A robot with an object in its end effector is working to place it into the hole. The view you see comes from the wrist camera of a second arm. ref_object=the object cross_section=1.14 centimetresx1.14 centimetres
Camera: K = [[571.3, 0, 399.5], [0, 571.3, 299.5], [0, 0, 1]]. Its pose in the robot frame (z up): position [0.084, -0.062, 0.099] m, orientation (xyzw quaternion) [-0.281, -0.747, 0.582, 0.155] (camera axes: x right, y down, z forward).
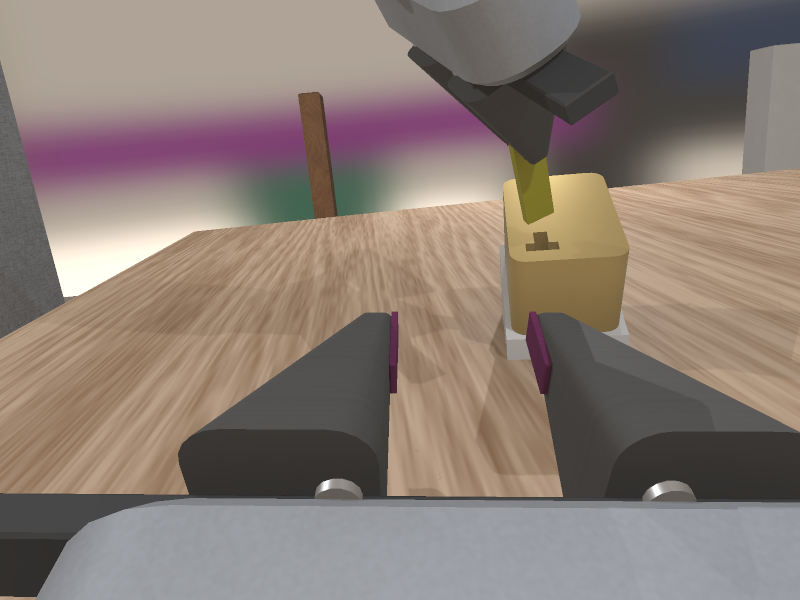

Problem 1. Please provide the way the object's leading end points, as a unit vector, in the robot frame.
[-0.44, -0.23, -0.87]

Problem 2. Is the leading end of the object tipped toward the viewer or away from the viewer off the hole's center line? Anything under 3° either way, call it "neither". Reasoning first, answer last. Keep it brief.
Leading end at (534,212)
20 mm back along its center line: (526,170)
If it were straight, that would be at (534,166)
The difference has a component of 2.5 px toward the viewer
At about 1.3 px/mm, that's 2.5 / 1.3 = 1.9 mm
Its tail end leans asin(1.9 / 20) = 5° that way, so its leading end points away from the viewer
Answer: away

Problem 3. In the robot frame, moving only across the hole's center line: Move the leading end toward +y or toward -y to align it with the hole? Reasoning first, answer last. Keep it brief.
Move to the right ≈ 3.0 mm, along [-0.64, 0.77, -0.04]
Move away from the viewer ≈ 0.3 mm, along [-0.71, -0.57, 0.40]
y: 3.0 × 0.77 + 0.3 × -0.57 = 2.1 mm
Answer: +y

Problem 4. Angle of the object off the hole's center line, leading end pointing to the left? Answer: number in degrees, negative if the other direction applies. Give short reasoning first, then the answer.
Leading end at (534,212)
20 mm back along its center line: (526,170)
If it were straight, that would be at (534,166)
The difference has a component of 8.0 px to the left
At about 2.77 px/mm, that's 8.0 / 2.77 = 2.9 mm
Its tail end leans asin(2.9 / 20) = 8° that way, so its leading end points to the right
Answer: -8

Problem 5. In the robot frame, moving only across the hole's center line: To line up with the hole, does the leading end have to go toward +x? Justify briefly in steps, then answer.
Move to the right ≈ 3.0 mm, along [-0.64, 0.77, -0.04]
Move away from the viewer ≈ 0.3 mm, along [-0.71, -0.57, 0.40]
x: 3.0 × -0.64 + 0.3 × -0.71 = -2.1 mm
Answer: no

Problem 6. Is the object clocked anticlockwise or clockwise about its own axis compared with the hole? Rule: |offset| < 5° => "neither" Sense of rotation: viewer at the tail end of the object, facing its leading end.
anticlockwise

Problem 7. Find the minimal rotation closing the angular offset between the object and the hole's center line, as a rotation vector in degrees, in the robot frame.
[-2, -9, 4]

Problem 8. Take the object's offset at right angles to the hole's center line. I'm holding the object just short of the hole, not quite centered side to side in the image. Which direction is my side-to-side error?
Leftward.

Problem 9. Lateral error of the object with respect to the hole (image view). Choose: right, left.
Left

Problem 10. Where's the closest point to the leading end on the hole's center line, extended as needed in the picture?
(541,212)

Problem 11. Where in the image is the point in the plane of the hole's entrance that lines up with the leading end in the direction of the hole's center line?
(533,241)
